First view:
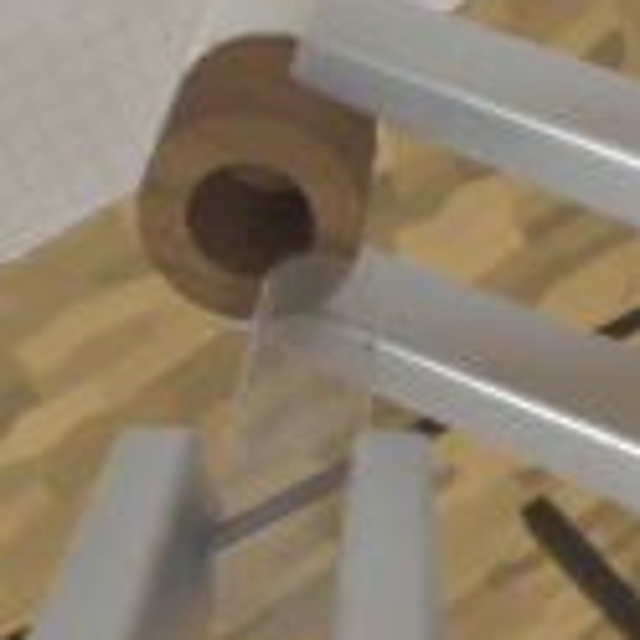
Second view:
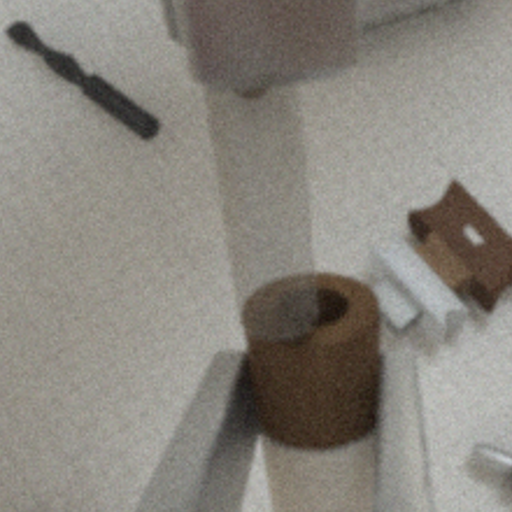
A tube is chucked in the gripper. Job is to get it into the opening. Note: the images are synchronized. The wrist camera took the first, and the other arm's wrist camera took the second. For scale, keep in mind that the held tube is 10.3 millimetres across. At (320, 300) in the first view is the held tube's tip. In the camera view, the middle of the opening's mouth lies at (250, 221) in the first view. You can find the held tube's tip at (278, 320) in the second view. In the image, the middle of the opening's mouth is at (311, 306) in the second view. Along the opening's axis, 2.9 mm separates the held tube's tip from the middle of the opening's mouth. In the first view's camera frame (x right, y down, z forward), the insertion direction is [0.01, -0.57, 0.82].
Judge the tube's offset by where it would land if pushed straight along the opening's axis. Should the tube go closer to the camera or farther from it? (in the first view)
Closer
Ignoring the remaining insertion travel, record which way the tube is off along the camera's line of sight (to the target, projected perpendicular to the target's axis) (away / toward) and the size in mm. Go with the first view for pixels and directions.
Away, 4 mm
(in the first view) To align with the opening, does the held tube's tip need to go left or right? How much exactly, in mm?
Left, 7 mm
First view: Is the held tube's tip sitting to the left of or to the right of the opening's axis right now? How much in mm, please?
Right, 7 mm
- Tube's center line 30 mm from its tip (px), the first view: (287, 503)
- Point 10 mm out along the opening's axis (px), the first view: (235, 277)
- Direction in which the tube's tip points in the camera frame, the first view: [0.00, -0.57, 0.82]
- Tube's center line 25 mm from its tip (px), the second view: (257, 135)
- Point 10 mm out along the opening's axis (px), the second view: (305, 243)
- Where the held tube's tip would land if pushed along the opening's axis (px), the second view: (281, 338)
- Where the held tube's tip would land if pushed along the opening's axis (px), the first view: (323, 284)
